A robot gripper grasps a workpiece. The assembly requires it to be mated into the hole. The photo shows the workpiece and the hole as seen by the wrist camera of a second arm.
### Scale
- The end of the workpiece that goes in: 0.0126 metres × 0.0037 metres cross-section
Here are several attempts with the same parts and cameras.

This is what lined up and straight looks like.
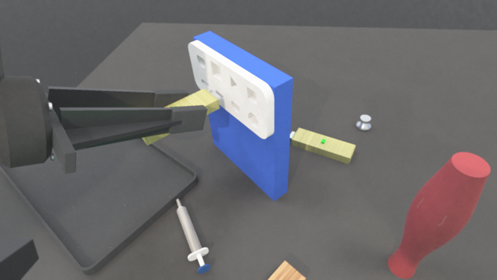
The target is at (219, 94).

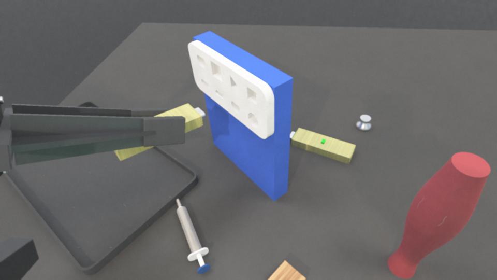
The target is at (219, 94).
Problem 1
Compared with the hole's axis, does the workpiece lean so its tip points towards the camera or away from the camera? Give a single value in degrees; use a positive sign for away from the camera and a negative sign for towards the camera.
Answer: +3
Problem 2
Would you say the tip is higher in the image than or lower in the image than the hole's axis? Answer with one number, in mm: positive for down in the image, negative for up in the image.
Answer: +6.5
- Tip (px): (201, 111)
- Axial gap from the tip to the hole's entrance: 26.1 mm

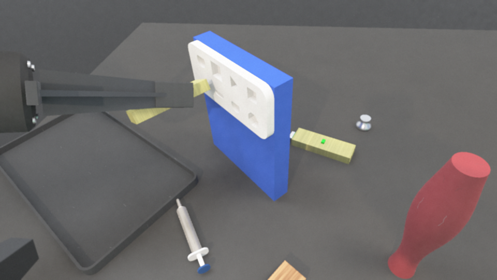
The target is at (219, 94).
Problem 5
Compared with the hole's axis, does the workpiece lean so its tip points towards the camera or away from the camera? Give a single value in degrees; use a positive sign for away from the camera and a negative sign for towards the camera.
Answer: 0
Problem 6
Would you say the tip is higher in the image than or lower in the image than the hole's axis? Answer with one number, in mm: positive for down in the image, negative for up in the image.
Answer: -14.7
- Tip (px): (209, 81)
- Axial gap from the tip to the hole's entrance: 1.3 mm
